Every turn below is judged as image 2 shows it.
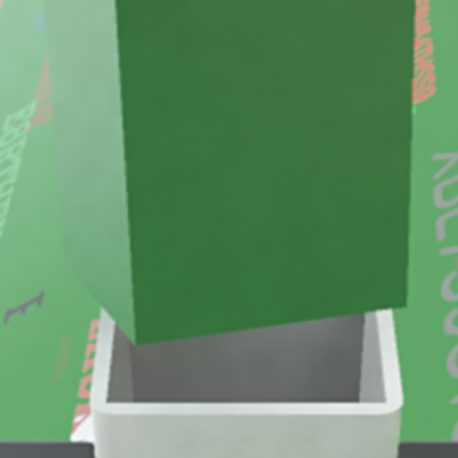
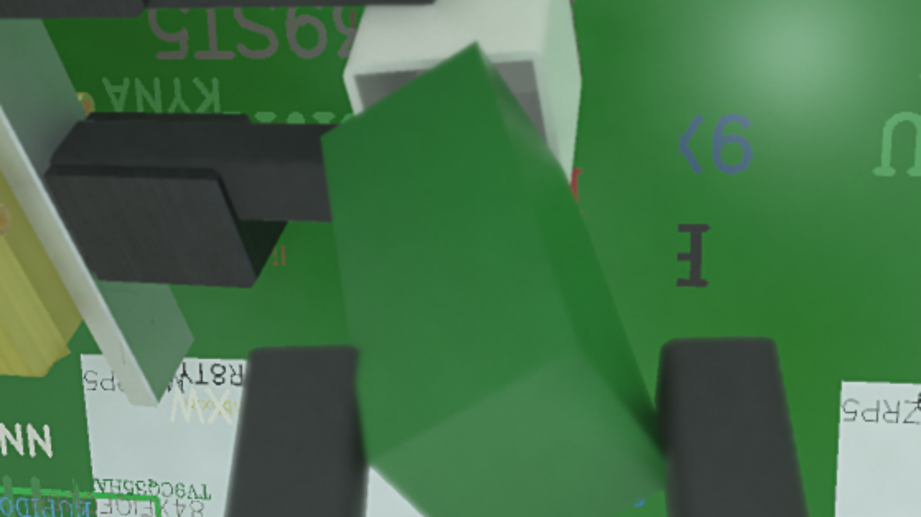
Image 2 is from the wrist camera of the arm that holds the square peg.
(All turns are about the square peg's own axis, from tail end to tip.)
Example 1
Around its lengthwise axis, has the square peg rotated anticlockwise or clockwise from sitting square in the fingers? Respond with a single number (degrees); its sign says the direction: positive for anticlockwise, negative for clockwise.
+29
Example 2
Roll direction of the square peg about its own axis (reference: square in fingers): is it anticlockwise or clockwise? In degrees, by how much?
29 degrees anticlockwise
